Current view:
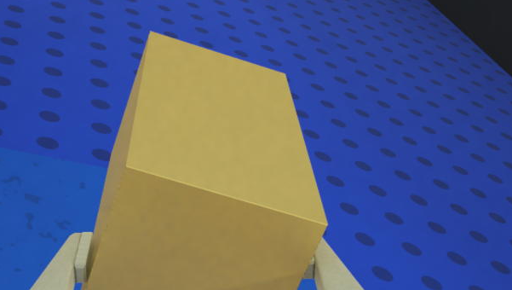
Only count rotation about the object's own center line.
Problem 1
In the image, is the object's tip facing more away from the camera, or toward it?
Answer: Away

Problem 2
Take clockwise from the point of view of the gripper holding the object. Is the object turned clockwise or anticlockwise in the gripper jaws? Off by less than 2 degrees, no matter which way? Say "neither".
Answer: Clockwise

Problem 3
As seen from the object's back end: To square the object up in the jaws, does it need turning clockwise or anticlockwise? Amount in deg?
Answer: 19 degrees anticlockwise

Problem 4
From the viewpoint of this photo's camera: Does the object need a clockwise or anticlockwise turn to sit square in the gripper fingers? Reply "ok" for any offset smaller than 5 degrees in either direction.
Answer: Anticlockwise

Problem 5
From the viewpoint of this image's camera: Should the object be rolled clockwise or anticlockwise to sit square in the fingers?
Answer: Anticlockwise
